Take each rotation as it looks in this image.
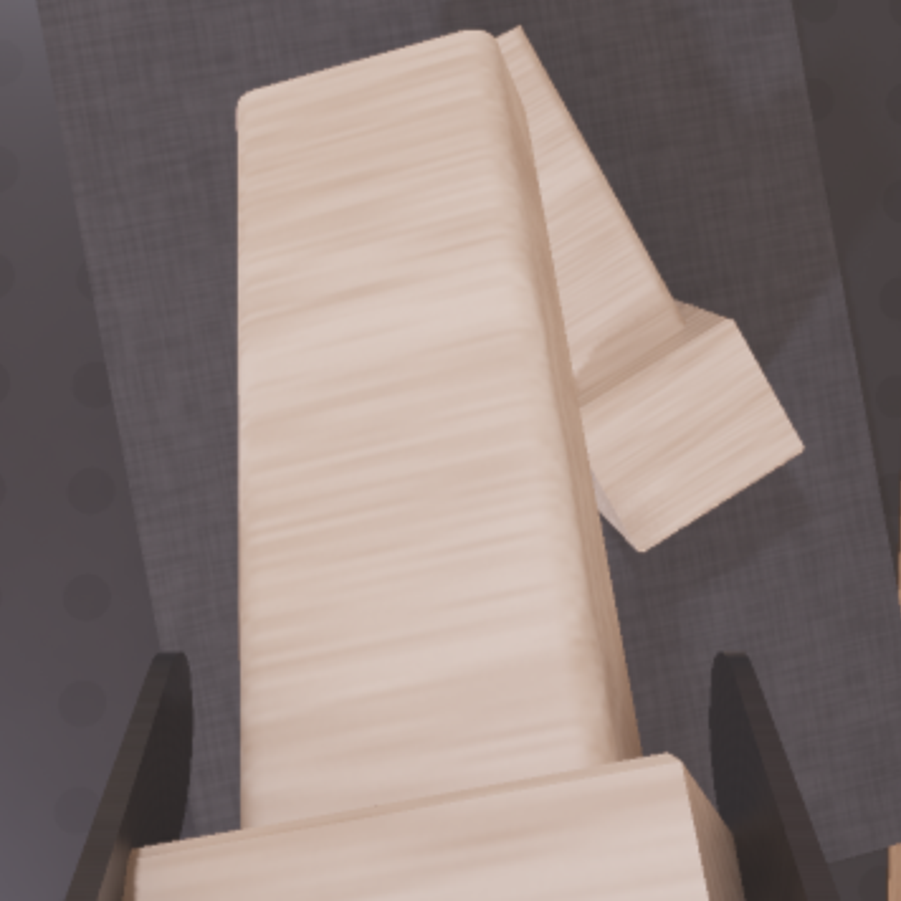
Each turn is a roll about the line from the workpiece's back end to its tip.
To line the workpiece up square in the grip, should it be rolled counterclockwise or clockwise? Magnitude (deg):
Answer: clockwise, 16.6°
